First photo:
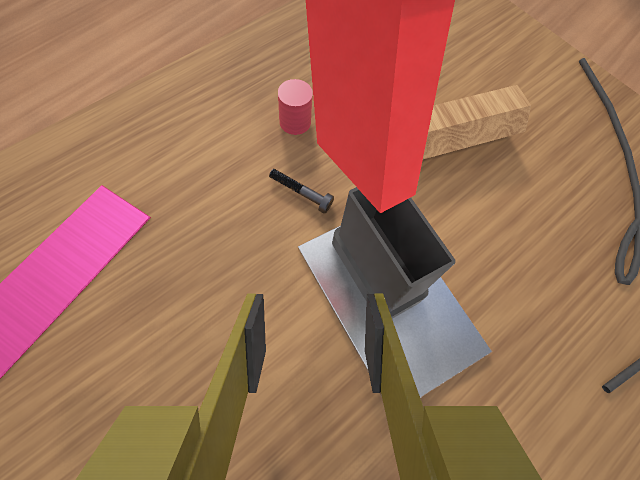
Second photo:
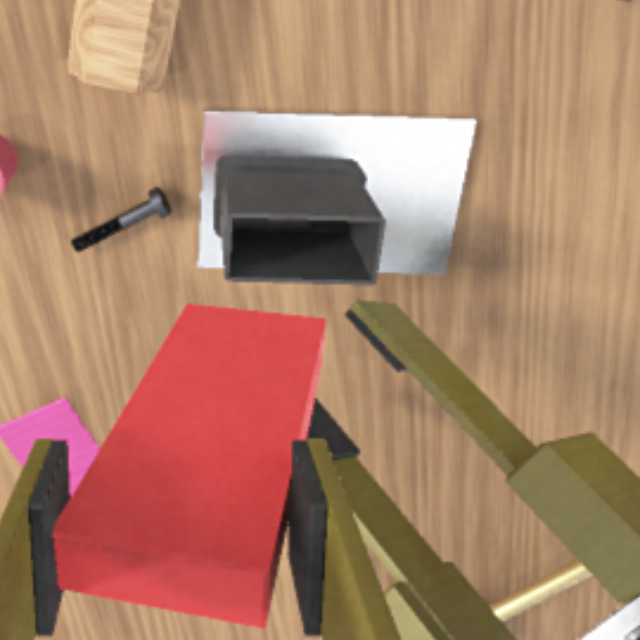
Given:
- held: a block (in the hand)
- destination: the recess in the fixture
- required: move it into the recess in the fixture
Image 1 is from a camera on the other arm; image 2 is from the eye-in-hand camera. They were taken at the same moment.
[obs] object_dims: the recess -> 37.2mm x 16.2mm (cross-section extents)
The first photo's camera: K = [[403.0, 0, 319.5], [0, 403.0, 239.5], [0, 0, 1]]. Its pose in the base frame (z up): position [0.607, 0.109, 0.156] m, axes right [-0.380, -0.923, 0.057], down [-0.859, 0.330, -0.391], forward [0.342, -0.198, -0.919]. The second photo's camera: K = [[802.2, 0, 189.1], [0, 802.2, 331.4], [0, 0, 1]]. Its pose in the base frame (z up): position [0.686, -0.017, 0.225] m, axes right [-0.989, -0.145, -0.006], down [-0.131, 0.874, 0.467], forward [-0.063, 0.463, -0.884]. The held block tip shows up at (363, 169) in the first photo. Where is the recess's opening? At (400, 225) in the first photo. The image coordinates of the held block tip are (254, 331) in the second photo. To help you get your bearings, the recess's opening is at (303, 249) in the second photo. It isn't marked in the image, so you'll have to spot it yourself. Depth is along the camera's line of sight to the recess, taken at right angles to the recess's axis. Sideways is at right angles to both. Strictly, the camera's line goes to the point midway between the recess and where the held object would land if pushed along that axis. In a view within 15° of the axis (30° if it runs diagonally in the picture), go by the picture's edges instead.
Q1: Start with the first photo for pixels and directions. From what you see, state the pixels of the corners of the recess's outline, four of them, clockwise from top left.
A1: (352, 192), (390, 174), (452, 261), (411, 283)

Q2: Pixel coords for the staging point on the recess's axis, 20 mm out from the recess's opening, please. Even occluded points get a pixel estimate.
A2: (417, 196)

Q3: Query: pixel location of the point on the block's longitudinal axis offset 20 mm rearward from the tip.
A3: (365, 111)

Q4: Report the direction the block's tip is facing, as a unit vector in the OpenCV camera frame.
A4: [0.06, 0.58, 0.82]

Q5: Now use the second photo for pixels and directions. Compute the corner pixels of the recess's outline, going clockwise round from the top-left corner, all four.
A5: (232, 217), (380, 222), (372, 281), (229, 276)

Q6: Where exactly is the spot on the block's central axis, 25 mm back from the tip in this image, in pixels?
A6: (233, 385)

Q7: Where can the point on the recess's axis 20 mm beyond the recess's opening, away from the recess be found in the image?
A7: (314, 282)

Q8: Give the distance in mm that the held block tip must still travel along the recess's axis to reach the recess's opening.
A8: 24.2 mm

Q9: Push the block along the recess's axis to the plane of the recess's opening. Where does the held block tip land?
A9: (248, 288)

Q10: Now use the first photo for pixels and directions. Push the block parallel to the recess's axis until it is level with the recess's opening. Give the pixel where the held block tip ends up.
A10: (352, 208)

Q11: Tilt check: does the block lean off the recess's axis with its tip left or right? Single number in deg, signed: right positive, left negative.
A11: 11

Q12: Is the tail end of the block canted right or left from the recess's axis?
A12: Left

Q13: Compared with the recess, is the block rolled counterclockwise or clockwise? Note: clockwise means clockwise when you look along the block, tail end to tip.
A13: Counterclockwise

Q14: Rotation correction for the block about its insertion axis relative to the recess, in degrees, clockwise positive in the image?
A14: +2

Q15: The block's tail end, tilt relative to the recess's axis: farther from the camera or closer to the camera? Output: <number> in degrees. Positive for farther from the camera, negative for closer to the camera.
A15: 9

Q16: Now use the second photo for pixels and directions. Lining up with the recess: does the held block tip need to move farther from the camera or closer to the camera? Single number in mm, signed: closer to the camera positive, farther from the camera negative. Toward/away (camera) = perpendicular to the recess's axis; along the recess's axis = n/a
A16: 7.1
